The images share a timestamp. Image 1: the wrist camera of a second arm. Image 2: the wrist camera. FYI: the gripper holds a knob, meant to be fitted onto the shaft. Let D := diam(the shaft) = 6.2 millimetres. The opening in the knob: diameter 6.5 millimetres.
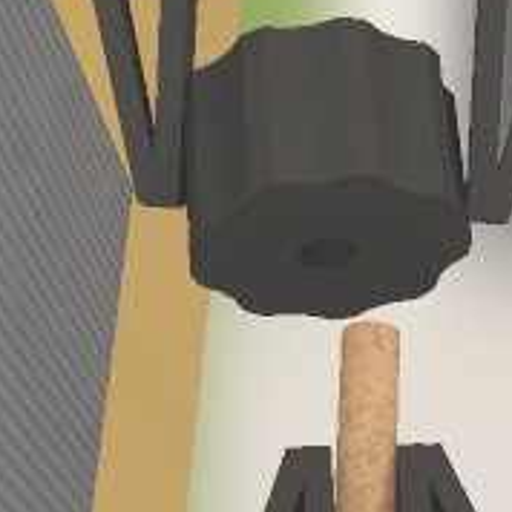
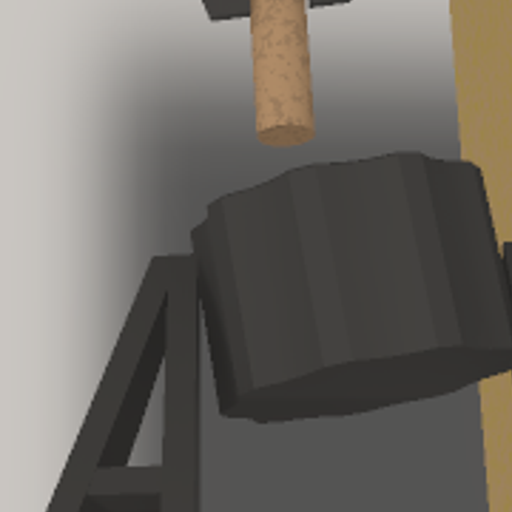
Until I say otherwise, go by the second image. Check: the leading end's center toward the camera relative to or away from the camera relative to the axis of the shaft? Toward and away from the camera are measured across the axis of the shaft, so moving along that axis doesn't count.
toward
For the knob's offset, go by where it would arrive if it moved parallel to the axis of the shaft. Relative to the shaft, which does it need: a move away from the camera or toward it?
away
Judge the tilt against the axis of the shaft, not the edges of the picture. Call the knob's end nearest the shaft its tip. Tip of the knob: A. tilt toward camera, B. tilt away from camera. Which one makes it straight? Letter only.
B
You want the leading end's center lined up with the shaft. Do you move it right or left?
left
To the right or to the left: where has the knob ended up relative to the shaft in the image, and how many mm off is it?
To the right, 4.8 mm
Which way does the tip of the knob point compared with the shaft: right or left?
Left
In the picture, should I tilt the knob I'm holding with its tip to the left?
No
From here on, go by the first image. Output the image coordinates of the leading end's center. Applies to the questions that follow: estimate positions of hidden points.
(329, 253)
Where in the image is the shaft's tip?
(370, 333)
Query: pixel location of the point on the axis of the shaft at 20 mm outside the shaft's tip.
(376, 169)
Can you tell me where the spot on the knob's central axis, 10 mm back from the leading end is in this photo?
(322, 174)
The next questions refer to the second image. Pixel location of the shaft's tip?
(286, 135)
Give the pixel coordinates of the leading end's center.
(337, 204)
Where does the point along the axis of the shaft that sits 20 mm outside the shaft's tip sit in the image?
(298, 317)
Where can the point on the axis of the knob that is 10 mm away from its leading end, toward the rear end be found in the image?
(355, 297)
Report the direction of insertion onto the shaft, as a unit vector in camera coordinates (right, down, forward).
[-0.06, -0.93, 0.36]
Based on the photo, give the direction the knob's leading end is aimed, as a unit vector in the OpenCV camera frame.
[-0.17, -0.94, 0.31]
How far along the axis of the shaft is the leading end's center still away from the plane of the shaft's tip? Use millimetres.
8.6 mm
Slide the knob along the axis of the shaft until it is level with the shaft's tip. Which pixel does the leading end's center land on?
(331, 127)
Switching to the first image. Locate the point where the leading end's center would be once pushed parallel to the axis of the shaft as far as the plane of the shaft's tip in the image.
(325, 326)
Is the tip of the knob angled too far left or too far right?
Too far right
